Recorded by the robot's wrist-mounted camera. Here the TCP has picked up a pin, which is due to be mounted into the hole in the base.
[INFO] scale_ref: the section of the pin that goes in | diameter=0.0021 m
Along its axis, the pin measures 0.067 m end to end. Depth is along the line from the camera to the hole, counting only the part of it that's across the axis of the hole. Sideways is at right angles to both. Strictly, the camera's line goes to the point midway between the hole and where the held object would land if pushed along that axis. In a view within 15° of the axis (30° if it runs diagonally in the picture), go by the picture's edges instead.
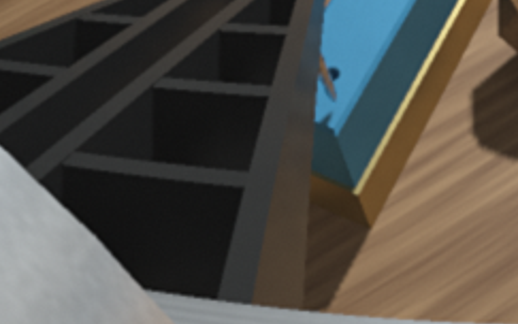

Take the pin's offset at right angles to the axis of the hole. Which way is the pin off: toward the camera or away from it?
Toward the camera, 7.1 mm.
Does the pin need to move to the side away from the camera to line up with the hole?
Yes
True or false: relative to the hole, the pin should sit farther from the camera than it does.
True
